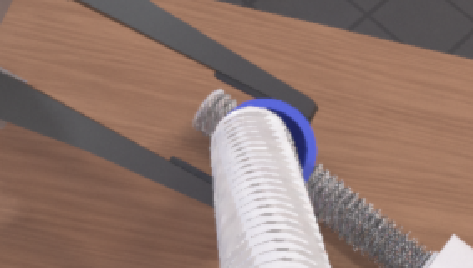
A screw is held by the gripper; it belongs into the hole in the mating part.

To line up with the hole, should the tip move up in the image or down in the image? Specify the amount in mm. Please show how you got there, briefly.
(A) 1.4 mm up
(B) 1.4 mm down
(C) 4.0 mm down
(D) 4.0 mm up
Tip at (251, 144), hole at (264, 150)
Gap along the axis ≈ 3.4 mm
Pushed straight in, it lands at (251, 144)
Its miss has a component of 5.9 px up in the image
Scale that way ≈ 4.09 px/mm
Offset = 5.9 / 4.09 = 1.4 mm
Final answer: B

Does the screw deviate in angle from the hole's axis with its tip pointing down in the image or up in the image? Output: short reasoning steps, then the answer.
Tip at (251, 144)
50 mm back along its center line: (267, 231)
If it were straight, that would be at (246, 136)
The difference has a component of 94.9 px down in the image
At about 5.21 px/mm, that's 94.9 / 5.21 = 18.2 mm
Its tail end leans asin(18.2 / 50) = 21° that way, so its tip points up in the image
Final answer: up

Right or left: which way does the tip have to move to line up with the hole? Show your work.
Tip at (251, 144), hole at (264, 150)
Gap along the axis ≈ 3.4 mm
Pushed straight in, it lands at (251, 144)
Its miss has a component of 13.4 px left
Scale that way ≈ 4.07 px/mm
Offset = 13.4 / 4.07 = 3.3 mm
Final answer: right

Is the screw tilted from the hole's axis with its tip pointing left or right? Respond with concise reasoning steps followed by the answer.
Tip at (251, 144)
50 mm back along its center line: (267, 231)
If it were straight, that would be at (246, 136)
The difference has a component of 20.7 px right
At about 5.2 px/mm, that's 20.7 / 5.2 = 4.0 mm
Its tail end leans asin(4.0 / 50) = 5° that way, so its tip points left
Final answer: left
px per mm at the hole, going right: 4.1
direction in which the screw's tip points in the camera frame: [-0.10, -0.42, 0.90]
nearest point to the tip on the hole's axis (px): (264, 150)
